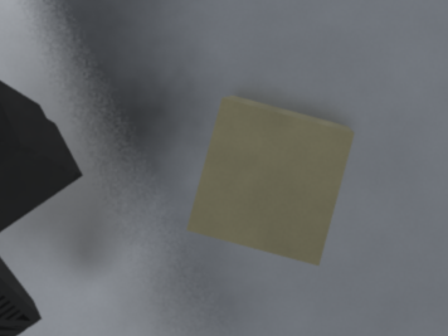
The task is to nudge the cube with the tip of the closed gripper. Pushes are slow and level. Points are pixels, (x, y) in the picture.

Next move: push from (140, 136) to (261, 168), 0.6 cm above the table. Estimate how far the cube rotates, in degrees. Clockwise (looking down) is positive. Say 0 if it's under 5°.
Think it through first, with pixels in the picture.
In the picture, it goes mostly right.
The center of mass is at (272, 174). Projected to the push's height, it's at (274, 170).
The push's line passes through the center of mass.
Pushing right, through the center of mass, slides it with almost no turn.
Answer: 0
